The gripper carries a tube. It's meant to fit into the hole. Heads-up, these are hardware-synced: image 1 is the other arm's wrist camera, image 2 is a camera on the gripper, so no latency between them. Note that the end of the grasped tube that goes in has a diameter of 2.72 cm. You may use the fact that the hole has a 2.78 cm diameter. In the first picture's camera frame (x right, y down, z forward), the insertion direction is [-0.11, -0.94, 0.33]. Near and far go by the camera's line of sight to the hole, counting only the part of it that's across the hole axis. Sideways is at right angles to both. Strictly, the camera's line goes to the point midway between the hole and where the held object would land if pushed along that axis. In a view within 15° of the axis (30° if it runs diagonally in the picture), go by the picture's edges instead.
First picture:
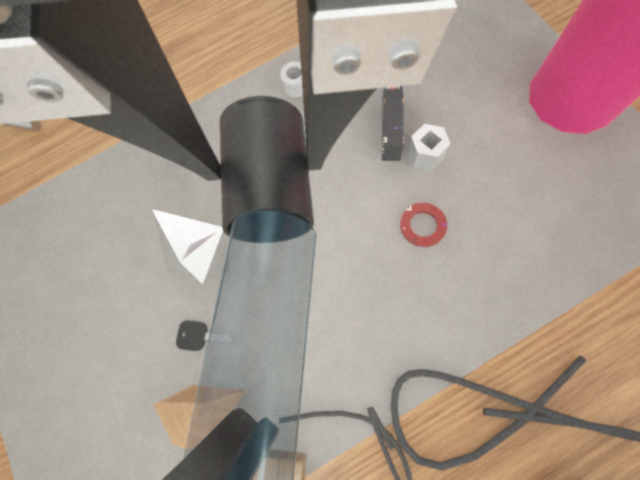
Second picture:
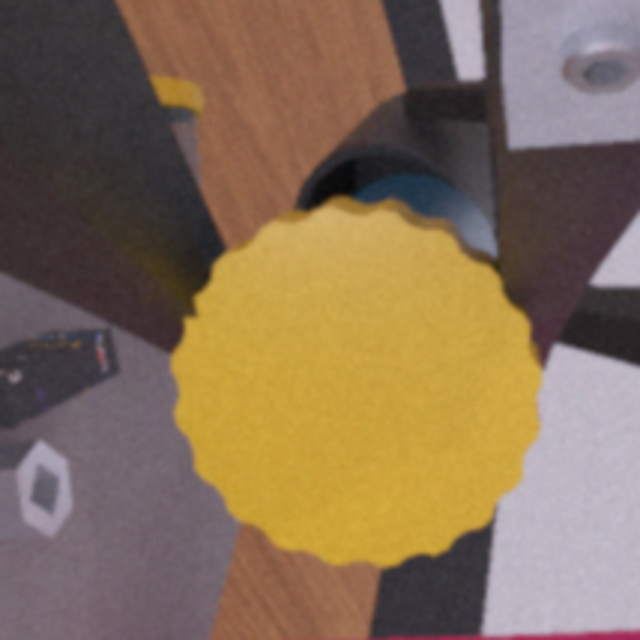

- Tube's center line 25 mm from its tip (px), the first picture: x=263, y=304
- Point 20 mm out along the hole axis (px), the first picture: x=272, y=286
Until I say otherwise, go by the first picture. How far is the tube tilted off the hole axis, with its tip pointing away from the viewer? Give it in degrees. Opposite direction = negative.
+7.1
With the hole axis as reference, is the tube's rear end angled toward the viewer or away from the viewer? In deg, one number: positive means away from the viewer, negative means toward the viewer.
-7.1
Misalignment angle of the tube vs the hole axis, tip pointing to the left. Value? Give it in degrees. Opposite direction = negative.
-11.2
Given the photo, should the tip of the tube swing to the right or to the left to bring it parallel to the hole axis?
Left
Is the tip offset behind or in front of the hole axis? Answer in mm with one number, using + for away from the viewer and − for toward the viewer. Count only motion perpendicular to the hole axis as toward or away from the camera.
-5
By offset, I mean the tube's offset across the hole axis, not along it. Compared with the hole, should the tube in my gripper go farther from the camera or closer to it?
It should go farther from the camera.
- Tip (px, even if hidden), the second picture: x=414, y=262
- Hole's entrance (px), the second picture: x=384, y=241
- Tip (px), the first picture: x=275, y=230
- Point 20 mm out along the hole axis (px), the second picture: x=357, y=283
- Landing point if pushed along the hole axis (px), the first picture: x=274, y=222
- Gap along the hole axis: 3 mm
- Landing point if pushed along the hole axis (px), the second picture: x=417, y=256
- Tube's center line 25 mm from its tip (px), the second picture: x=404, y=287
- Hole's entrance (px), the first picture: x=269, y=228
